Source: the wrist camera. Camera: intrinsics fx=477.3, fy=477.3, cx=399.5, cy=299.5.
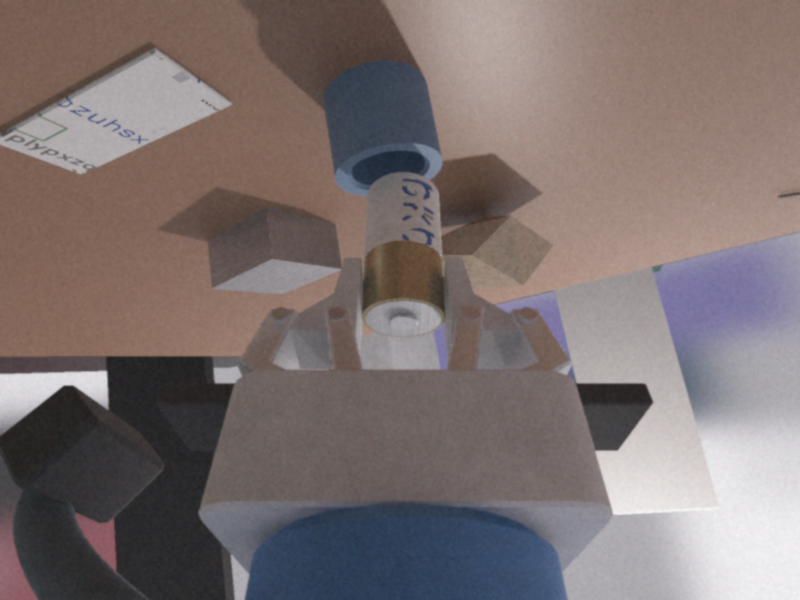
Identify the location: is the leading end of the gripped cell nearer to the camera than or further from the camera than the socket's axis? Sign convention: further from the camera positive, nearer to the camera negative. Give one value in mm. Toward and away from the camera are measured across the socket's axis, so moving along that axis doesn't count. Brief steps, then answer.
Tip at [402, 197], socket at [389, 172]
Gap along the axis ≈ 7.4 mm
Pushed straight in, it lands at [399, 179]
Its miss has a component of 8.7 px further from the camera
Scale that way ≈ 1.25 px/mm
Offset = 8.7 / 1.25 = 7.0 mm
Final answer: 7.0
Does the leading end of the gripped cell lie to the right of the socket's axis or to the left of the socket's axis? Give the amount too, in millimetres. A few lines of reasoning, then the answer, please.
Tip at [402, 197], socket at [389, 172]
Gap along the axis ≈ 7.4 mm
Pushed straight in, it lands at [399, 179]
Its miss has a component of 9.0 px to the right
Scale that way ≈ 2.79 px/mm
Offset = 9.0 / 2.79 = 3.2 mm
Final answer: Right, 3.2 mm
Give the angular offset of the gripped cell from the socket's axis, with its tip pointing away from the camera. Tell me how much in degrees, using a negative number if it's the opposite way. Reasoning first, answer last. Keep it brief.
If it were straight, the gripped cell would be seen about 67° from end-on
It's seen about 48° from end-on
Its back end leans 67 - 48 = 19° nearer to the camera, so its tip points further from the camera
Final answer: 19
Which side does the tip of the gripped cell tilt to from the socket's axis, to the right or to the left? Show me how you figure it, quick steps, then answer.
Tip at [402, 197]
50 mm back along its center line: [403, 319]
If it were straight, that would be at [427, 332]
The difference has a component of 20.9 px to the left
At about 3.07 px/mm, that's 20.9 / 3.07 = 6.8 mm
Its back end leans asin(6.8 / 50) = 8° that way, so its tip points to the right
Final answer: Right
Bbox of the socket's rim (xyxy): [351, 152, 426, 189]
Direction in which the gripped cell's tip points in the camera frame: [0.00, -0.86, 0.50]
